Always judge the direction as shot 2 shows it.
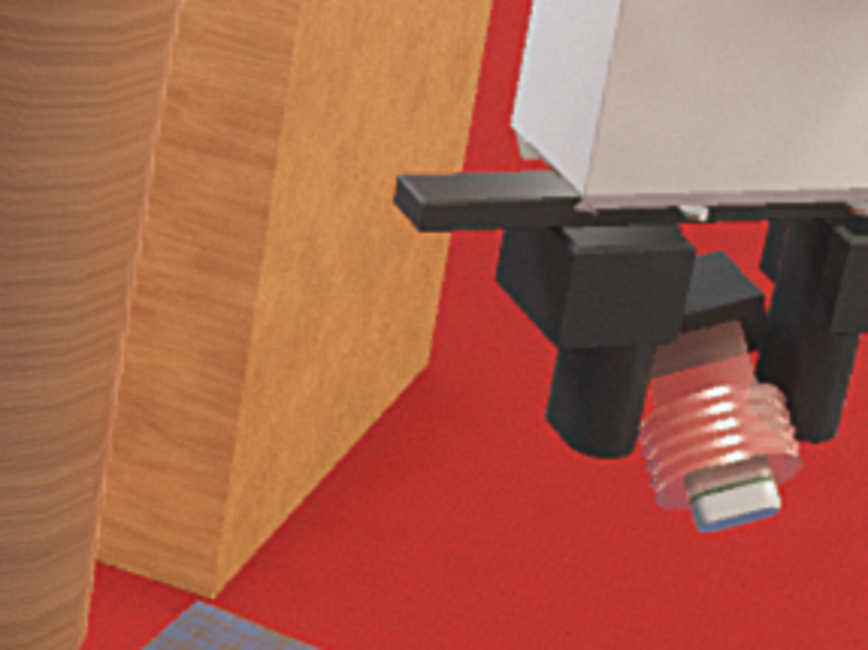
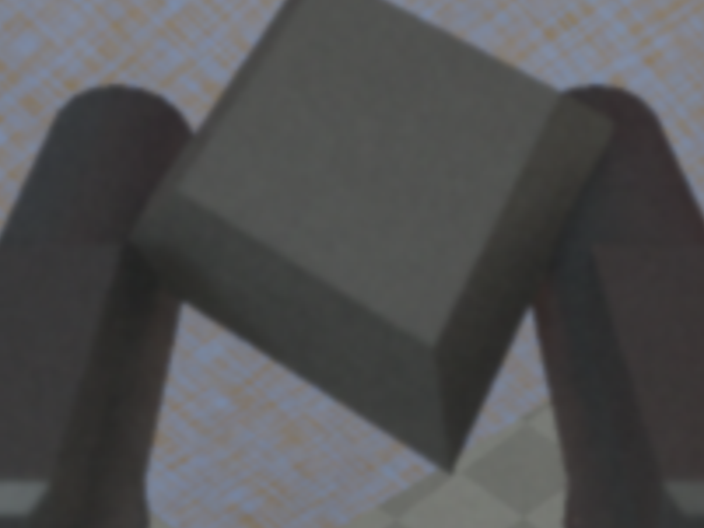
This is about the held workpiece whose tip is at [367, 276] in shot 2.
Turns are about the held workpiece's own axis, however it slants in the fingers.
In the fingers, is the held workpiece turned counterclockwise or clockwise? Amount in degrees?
clockwise, 30.2 degrees
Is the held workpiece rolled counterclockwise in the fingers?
no
